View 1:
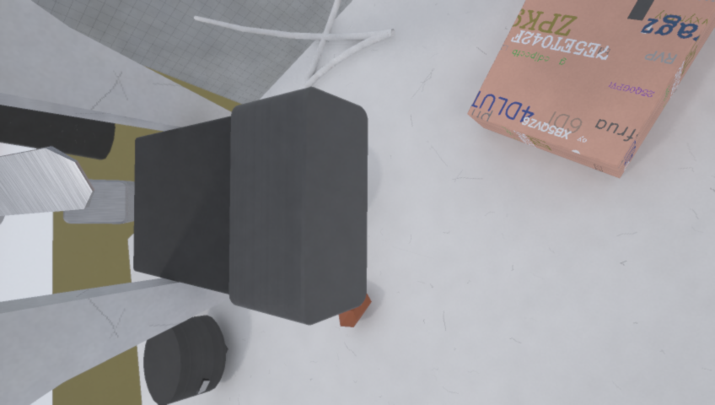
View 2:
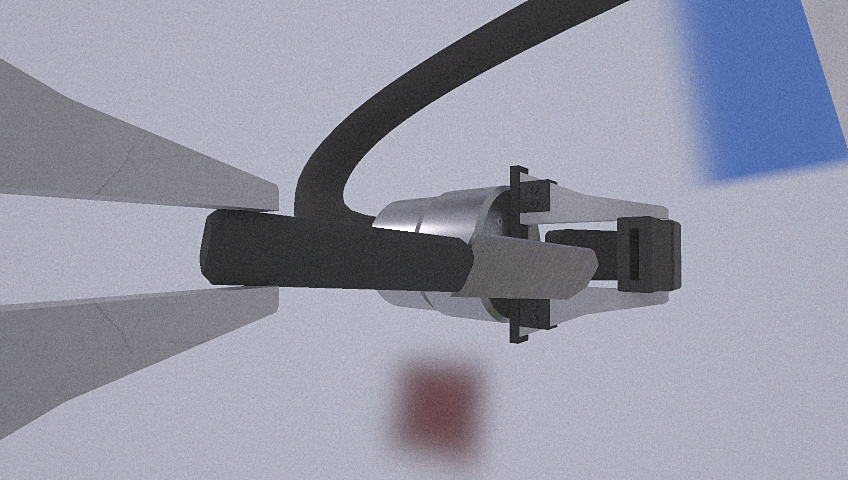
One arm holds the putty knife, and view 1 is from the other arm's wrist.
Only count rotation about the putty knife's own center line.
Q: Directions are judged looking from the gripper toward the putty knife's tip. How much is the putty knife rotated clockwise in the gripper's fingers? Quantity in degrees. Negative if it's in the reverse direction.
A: 29
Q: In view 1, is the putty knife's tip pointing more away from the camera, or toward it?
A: toward
